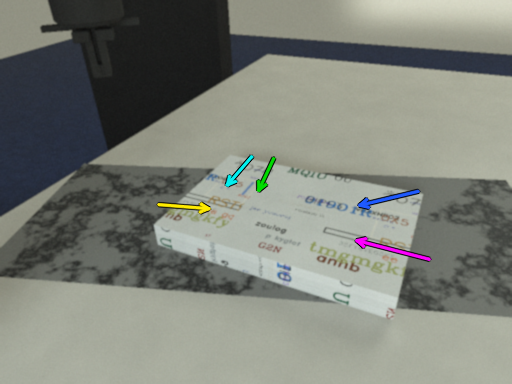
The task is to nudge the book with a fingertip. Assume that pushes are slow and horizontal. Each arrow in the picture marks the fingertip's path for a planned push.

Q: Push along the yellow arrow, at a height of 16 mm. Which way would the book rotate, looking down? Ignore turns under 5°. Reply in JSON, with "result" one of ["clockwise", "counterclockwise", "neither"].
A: {"result": "neither"}
